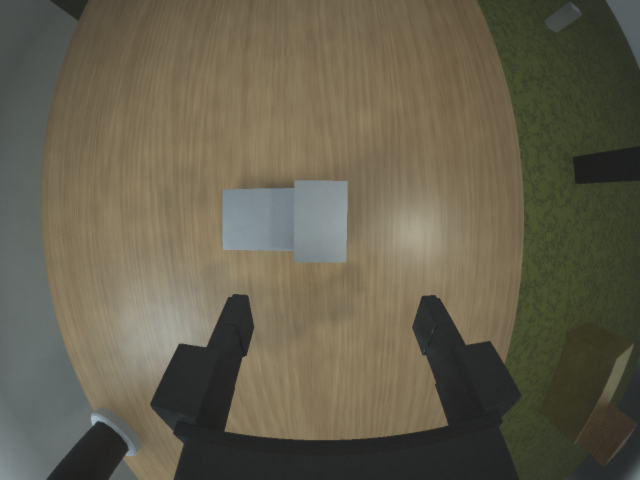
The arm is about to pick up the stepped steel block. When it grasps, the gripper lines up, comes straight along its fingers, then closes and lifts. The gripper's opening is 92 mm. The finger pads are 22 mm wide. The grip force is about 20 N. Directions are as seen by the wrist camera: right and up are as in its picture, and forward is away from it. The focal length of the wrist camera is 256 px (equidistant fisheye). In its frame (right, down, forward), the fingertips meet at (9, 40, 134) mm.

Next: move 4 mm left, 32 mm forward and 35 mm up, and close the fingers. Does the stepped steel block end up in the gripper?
Yes

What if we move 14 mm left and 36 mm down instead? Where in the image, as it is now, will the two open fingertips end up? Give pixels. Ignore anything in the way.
(233, 366) and (389, 369)

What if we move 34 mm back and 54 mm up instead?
(228, 204) and (447, 209)

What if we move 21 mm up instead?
(250, 274) and (418, 276)

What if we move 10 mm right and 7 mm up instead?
(268, 300) and (432, 299)

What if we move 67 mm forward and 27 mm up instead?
(272, 256) and (387, 257)

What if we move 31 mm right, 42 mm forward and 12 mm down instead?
(310, 312) and (432, 309)

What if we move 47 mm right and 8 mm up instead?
(338, 300) and (484, 293)
